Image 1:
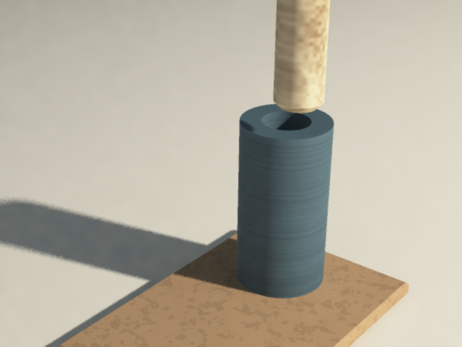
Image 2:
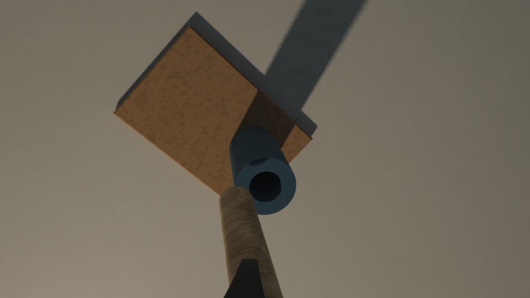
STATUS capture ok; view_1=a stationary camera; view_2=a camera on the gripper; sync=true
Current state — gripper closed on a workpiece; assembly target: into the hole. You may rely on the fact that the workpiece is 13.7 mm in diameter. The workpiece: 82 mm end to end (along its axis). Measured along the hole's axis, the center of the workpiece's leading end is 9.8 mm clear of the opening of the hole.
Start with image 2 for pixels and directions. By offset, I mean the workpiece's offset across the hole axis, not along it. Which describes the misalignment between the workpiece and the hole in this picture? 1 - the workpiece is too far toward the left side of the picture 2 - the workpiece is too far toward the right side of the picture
1
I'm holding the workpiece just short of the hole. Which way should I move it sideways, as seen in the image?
Right.
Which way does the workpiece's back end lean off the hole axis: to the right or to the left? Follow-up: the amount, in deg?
right, 2 degrees
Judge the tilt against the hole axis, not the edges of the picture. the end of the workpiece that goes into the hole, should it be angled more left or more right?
right
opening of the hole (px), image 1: (286, 120)
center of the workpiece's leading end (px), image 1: (298, 106)
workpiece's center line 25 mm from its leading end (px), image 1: (302, 14)
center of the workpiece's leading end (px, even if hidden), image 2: (235, 199)
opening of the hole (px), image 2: (265, 187)
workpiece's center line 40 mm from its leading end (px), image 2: (247, 256)
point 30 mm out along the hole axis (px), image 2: (276, 220)
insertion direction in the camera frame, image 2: [-0.14, -0.30, 0.94]
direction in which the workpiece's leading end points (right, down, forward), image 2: [-0.18, -0.31, 0.94]
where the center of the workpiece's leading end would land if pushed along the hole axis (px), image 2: (234, 189)
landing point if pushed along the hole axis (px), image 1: (296, 139)
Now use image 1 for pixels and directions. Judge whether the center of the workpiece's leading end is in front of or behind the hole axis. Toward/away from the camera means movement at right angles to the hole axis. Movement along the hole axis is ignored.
in front
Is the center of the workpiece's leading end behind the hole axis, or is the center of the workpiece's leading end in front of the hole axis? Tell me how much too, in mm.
in front, 13.5 mm
